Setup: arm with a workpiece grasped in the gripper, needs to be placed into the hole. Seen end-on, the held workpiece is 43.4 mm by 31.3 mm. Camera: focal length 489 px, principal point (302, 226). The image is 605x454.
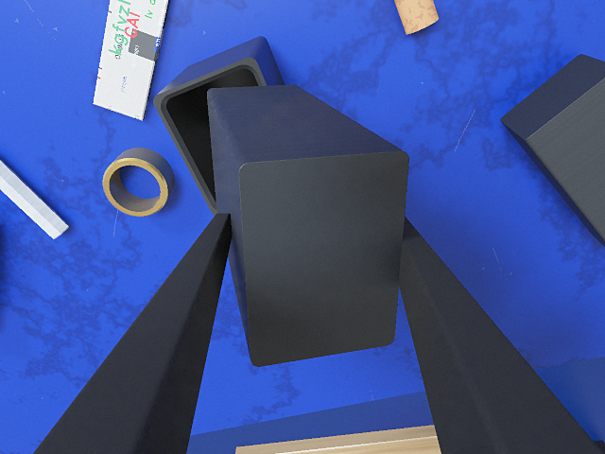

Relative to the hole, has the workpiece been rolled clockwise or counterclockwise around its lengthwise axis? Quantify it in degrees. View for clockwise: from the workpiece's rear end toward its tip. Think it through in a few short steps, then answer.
Across its tip, its midline runs from (211, 152) to (299, 146)
Matched to the hole, that would run from (216, 168) to (296, 130)
So it's rolled about 21° clockwise
=> Clockwise, 21°
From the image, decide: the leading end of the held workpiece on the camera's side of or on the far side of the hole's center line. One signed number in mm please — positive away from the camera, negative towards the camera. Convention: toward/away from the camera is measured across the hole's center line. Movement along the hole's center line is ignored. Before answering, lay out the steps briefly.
Tip at (256, 149), hole at (232, 143)
Gap along the axis ≈ 11.8 mm
Pushed straight in, it lands at (259, 138)
Its miss has a component of 13.1 px towards the camera
Scale that way ≈ 2.53 px/mm
Offset = 13.1 / 2.53 = 5.2 mm
=> -5.2
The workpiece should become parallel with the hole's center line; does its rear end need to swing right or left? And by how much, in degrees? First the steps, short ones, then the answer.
Tip at (256, 149)
50 mm back along its center line: (285, 197)
If it were straight, that would be at (241, 213)
The difference has a component of 37.2 px right
At about 3.81 px/mm, that's 37.2 / 3.81 = 9.8 mm
Its rear end leans asin(9.8 / 50) = 11° that way, so its tip points left
=> Left, 11°
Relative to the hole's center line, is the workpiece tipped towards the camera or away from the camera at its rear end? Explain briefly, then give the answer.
Tip at (256, 149)
50 mm back along its center line: (285, 197)
If it were straight, that would be at (241, 213)
The difference has a component of 25.9 px towards the camera
At about 3.42 px/mm, that's 25.9 / 3.42 = 7.6 mm
Its rear end leans asin(7.6 / 50) = 9° that way, so its tip points away from the camera
=> Towards
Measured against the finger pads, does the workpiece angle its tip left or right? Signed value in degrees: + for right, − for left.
-14
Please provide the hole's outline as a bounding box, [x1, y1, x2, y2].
[161, 66, 298, 210]
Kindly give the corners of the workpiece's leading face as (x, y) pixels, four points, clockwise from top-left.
(206, 88), (299, 84), (300, 202), (216, 210)
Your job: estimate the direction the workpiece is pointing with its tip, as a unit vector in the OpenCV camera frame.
[-0.23, -0.39, 0.89]
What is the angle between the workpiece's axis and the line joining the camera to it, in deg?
17°
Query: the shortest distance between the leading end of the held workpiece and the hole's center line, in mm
10.2 mm
